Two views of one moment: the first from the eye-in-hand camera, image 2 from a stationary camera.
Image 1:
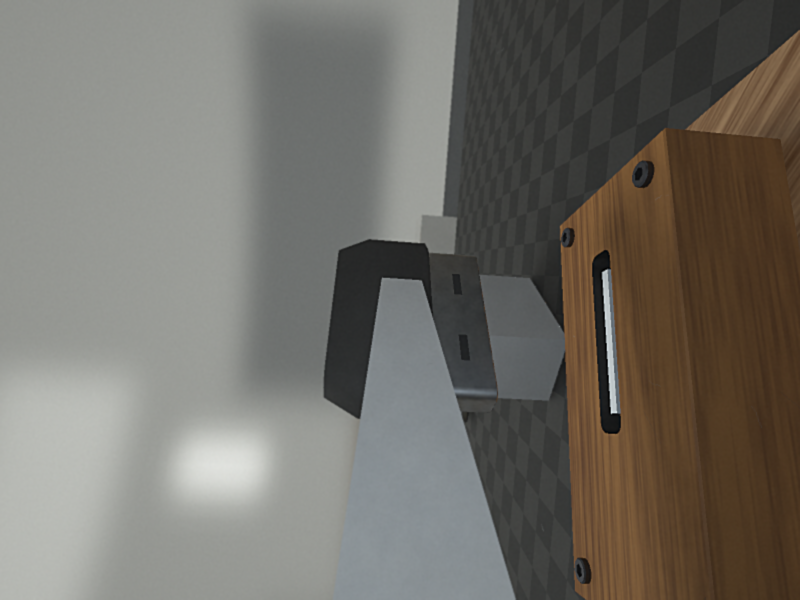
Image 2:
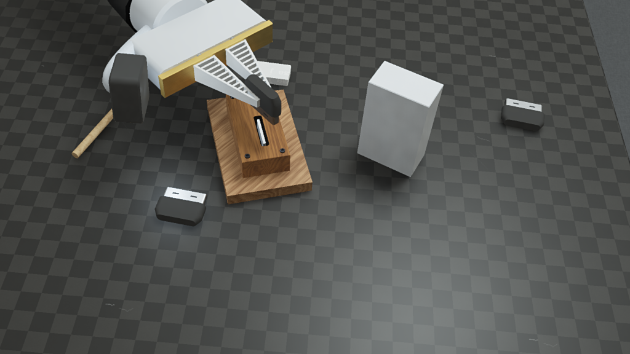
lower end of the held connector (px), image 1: (482, 326)
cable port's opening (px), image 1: (605, 339)
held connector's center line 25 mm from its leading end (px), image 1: (353, 318)
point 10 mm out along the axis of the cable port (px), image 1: (555, 336)
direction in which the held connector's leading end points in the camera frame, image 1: [1.00, 0.06, 0.07]
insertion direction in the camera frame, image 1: [1.00, 0.06, 0.07]
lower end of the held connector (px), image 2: (263, 111)
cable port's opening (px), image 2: (261, 130)
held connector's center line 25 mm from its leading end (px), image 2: (262, 90)
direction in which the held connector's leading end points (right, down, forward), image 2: [-0.05, 0.61, 0.79]
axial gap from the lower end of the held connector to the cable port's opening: 24.0 mm
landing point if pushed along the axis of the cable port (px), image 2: (263, 131)
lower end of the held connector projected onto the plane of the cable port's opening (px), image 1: (601, 333)
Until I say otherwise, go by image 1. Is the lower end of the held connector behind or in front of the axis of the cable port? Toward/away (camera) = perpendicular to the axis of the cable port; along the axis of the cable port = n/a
behind
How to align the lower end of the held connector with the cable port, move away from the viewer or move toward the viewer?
toward
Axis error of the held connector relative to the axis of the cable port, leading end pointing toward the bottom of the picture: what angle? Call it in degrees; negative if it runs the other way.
0.0
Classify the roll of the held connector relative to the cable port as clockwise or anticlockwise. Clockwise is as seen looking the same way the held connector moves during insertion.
anticlockwise
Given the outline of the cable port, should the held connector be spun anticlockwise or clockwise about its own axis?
clockwise
